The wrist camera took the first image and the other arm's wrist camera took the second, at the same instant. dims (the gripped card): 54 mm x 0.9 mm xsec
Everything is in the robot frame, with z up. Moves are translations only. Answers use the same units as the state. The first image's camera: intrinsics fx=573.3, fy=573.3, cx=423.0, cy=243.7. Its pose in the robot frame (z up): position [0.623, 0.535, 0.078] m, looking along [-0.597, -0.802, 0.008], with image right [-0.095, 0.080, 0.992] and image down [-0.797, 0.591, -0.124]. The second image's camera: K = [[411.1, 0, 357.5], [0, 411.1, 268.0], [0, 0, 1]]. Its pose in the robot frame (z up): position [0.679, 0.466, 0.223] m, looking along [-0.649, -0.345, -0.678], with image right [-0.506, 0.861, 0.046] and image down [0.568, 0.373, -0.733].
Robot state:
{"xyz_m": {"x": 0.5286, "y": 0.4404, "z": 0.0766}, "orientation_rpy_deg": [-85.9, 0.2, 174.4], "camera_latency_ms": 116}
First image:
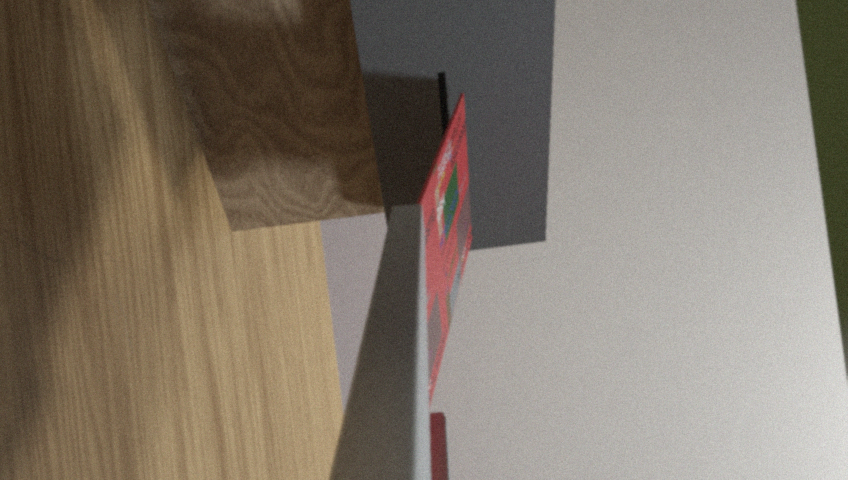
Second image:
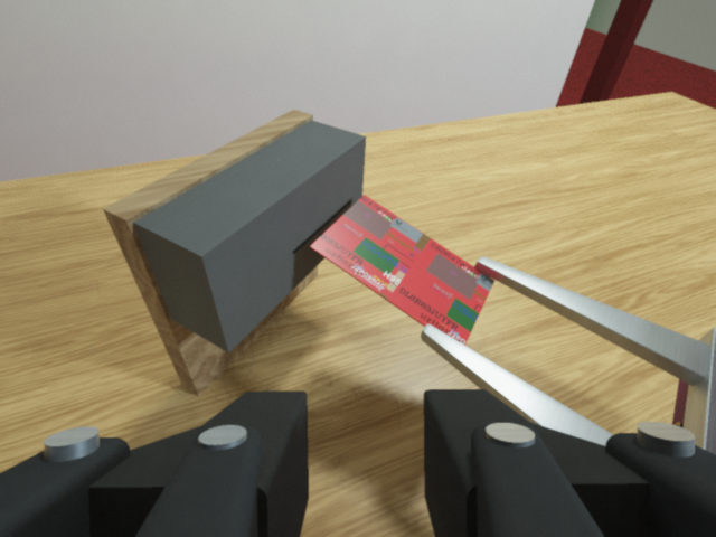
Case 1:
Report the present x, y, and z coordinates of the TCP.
{"x": 0.5286, "y": 0.4404, "z": 0.0766}
